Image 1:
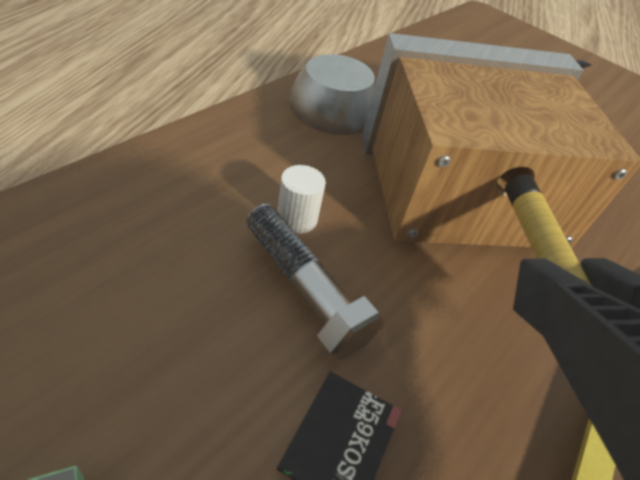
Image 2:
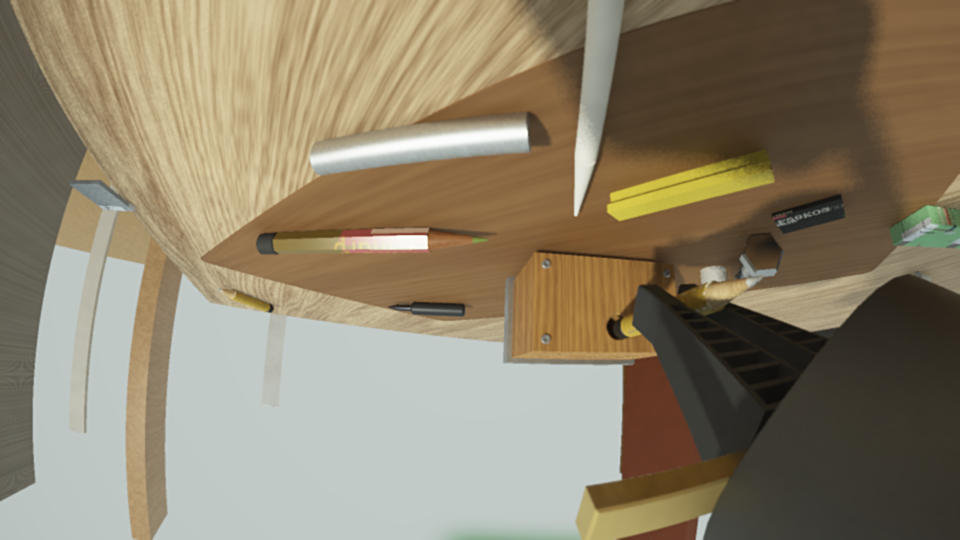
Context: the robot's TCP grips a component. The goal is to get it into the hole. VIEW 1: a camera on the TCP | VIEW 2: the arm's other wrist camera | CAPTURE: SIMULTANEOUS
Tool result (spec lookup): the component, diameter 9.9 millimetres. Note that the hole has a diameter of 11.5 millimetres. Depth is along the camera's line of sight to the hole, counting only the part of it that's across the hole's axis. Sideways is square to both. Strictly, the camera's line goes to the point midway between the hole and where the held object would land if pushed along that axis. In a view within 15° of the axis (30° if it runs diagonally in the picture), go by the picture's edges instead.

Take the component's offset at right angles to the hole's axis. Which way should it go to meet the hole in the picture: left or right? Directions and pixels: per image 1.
Left

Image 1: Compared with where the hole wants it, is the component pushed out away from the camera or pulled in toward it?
Pulled in

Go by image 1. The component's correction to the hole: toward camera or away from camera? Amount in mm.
Away from camera, 1.2 mm.
